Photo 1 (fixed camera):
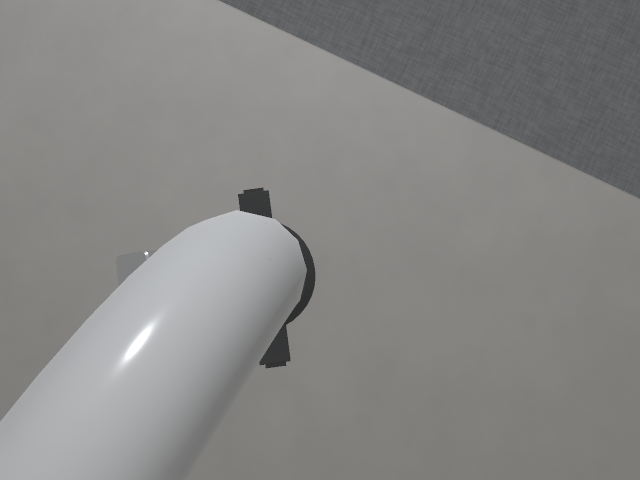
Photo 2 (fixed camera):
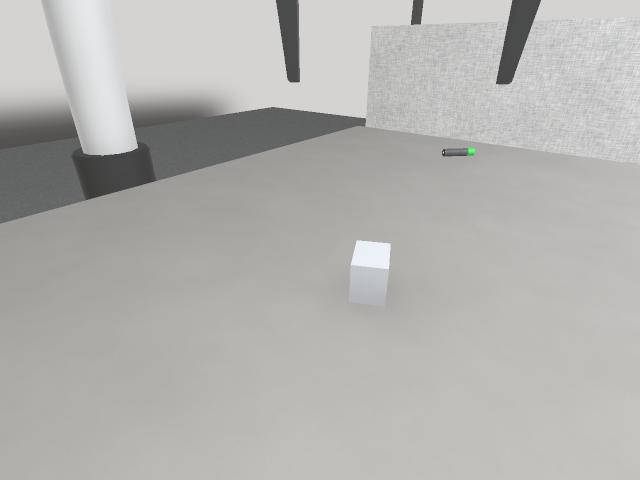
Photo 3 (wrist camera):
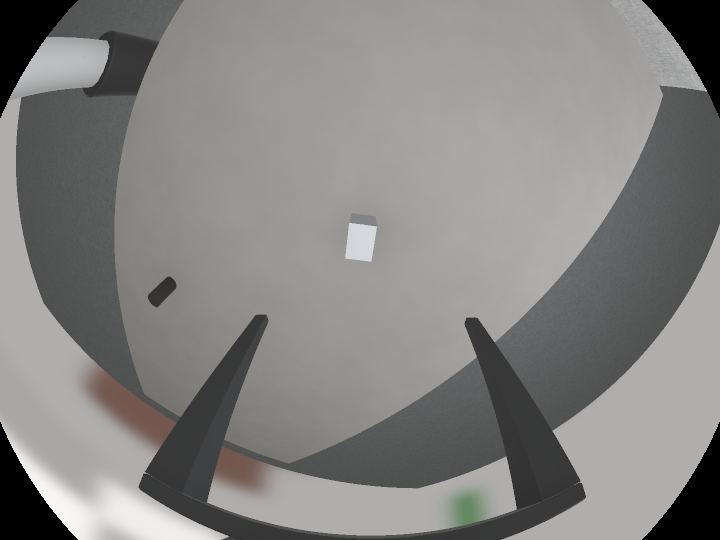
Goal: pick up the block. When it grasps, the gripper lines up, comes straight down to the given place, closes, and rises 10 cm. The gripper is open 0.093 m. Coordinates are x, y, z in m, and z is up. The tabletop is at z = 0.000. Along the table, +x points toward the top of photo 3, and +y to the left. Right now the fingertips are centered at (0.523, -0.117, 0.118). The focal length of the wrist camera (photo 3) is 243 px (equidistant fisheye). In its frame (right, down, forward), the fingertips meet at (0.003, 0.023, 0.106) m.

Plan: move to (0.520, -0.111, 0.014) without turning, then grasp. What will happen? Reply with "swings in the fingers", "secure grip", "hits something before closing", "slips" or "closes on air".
secure grip

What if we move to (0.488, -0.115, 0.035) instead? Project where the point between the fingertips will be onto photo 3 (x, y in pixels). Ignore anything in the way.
(363, 285)

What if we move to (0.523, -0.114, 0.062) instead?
(363, 262)

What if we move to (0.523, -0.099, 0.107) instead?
(329, 305)

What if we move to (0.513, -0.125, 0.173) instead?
(388, 450)

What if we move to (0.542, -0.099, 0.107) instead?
(327, 271)

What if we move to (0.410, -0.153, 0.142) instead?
(411, 451)

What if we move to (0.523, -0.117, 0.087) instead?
(367, 283)

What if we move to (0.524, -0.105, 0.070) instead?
(347, 267)
